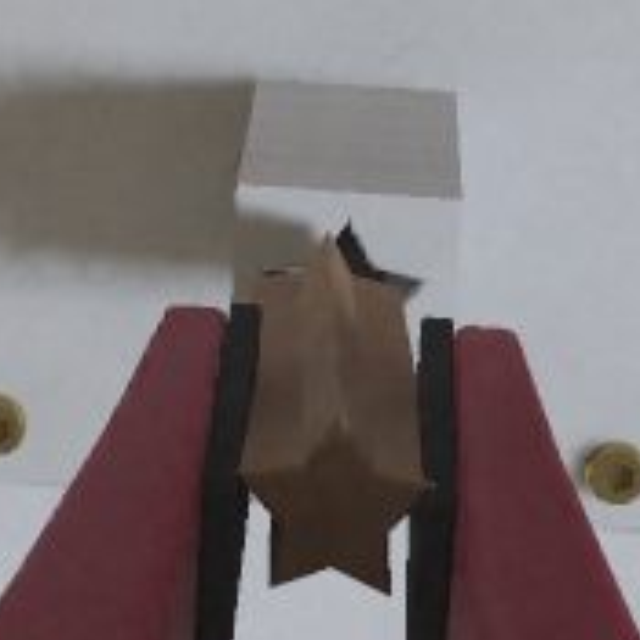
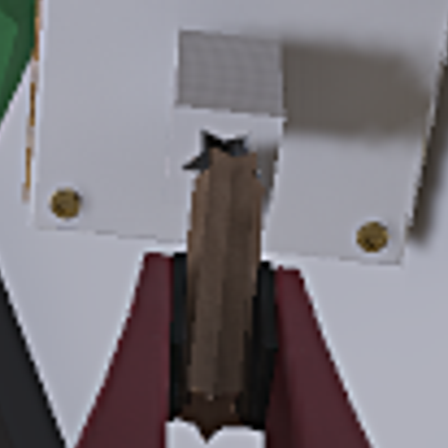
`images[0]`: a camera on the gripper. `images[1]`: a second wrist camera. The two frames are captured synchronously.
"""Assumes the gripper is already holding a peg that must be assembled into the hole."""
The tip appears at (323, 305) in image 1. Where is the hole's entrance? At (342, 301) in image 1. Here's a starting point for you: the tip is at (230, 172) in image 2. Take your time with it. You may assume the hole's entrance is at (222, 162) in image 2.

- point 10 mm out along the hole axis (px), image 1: (338, 362)
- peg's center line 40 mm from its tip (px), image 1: (333, 490)
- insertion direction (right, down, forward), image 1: [0.11, -0.29, 0.95]
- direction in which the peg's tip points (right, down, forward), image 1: [0.07, -0.14, 0.99]
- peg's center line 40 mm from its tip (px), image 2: (212, 391)
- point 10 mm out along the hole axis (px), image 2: (222, 200)
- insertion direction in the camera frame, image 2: [0.01, -0.56, 0.83]
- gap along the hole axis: 2 mm
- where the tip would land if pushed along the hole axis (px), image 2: (230, 165)
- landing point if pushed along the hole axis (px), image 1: (324, 294)

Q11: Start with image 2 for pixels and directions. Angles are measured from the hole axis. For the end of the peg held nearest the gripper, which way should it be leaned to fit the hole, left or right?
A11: right

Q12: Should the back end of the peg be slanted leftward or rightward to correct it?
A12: It should be slanted rightward.

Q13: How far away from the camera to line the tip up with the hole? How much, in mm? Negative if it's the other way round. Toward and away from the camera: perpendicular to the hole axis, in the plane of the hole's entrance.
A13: 0

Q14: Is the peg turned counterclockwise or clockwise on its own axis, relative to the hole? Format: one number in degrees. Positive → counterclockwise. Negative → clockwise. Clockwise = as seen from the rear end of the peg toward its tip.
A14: 0

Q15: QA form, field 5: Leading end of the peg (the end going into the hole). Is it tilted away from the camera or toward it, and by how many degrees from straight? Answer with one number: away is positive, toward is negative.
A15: -9°

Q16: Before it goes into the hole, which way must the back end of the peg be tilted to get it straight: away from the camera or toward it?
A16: The back end must be tilted 9° toward the camera.

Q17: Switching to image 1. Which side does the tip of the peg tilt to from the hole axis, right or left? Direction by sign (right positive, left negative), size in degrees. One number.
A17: -2

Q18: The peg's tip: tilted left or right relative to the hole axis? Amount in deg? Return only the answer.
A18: left, 2°

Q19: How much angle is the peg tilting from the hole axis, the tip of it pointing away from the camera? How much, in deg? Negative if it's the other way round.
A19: +9

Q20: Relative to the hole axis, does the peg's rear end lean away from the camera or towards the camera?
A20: towards
